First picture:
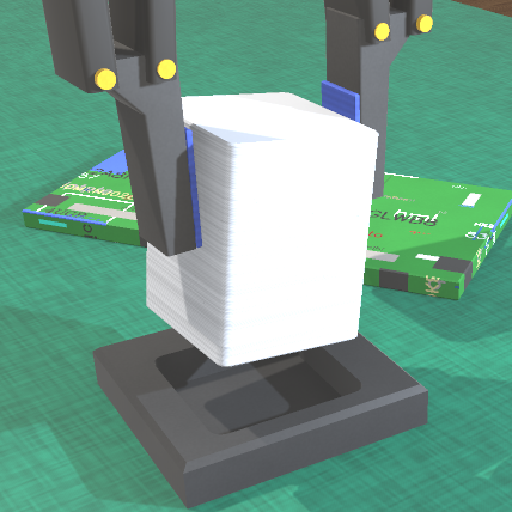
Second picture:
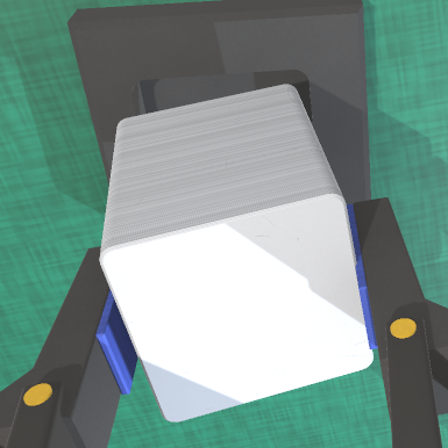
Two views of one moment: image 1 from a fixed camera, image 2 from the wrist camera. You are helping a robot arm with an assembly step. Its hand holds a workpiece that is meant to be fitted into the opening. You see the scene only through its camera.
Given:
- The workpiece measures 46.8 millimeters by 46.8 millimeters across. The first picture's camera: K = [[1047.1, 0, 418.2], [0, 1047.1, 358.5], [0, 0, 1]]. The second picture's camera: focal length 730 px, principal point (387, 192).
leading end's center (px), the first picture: (251, 321)
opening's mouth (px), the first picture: (256, 373)
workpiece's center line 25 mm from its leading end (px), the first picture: (256, 242)
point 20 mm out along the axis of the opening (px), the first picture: (252, 315)
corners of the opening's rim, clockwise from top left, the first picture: (149, 359), (291, 319), (367, 388), (214, 438)
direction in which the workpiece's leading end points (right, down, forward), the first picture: [-0.12, 0.89, 0.44]
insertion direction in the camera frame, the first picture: [-0.02, 0.86, 0.52]
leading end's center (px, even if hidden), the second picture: (227, 177)
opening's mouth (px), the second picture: (231, 152)
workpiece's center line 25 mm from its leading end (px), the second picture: (235, 224)
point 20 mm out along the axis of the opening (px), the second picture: (227, 186)
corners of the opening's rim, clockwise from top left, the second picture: (128, 81), (308, 68), (320, 215), (161, 229)
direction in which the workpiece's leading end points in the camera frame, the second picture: [-0.26, -0.47, 0.84]
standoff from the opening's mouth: 17.5 mm
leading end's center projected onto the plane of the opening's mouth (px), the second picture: (230, 148)
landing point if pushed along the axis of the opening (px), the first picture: (255, 371)
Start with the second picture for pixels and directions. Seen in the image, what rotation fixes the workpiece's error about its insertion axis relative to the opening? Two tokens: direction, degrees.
clockwise 6
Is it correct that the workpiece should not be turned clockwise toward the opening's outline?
No
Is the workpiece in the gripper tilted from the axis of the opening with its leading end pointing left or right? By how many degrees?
7 degrees left
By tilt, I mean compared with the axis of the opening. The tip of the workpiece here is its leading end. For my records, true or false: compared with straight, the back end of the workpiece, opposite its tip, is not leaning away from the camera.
True
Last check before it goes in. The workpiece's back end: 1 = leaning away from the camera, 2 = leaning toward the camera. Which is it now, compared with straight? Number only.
2
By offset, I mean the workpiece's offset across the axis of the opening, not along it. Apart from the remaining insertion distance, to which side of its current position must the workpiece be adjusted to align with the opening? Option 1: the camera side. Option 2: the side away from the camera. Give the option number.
2
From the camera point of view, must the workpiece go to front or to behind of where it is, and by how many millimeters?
To behind, 1.3 mm
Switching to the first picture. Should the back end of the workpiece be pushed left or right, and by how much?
Left, 6°
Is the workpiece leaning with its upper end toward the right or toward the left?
Its upper end is leaning toward the right.
